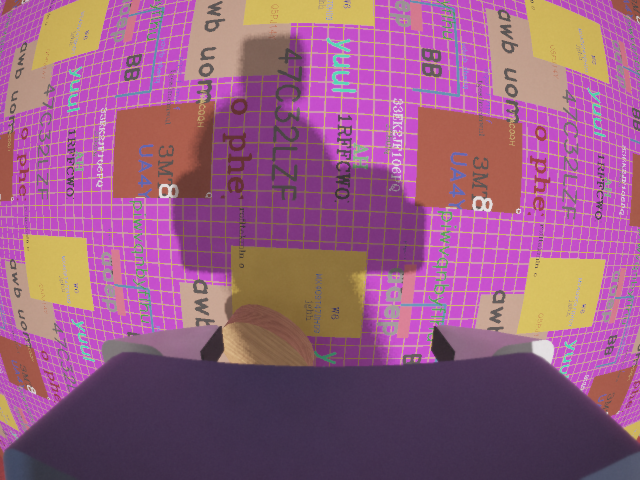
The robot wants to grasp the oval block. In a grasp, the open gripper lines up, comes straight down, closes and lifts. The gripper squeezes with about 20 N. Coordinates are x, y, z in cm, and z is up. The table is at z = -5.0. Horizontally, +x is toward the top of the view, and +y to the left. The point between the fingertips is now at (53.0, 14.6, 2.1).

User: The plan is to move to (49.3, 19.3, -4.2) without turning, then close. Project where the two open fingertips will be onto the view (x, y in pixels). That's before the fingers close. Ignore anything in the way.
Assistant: (192, 342) and (329, 348)

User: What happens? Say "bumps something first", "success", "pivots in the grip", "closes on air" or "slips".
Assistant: success

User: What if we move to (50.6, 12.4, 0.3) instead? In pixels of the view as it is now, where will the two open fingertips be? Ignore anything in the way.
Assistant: (277, 364) and (454, 359)

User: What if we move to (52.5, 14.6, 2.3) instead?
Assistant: (223, 348) and (431, 348)
